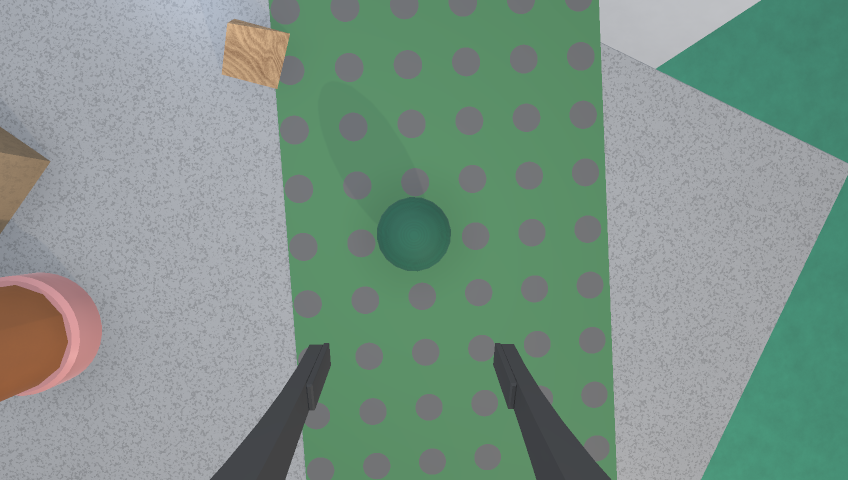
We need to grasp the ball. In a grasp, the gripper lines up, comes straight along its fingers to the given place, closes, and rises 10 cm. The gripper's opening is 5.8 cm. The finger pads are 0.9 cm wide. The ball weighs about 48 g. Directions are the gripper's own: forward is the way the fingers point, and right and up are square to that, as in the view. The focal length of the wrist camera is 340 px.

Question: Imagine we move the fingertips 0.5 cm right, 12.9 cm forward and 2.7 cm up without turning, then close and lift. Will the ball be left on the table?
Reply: Yes.

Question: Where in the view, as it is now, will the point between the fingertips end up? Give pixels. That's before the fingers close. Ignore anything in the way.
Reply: [421, 205]

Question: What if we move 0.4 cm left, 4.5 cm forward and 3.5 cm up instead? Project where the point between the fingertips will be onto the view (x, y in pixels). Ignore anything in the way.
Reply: [405, 225]

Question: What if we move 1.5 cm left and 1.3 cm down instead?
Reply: [371, 383]

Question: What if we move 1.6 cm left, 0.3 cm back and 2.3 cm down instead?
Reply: [369, 413]
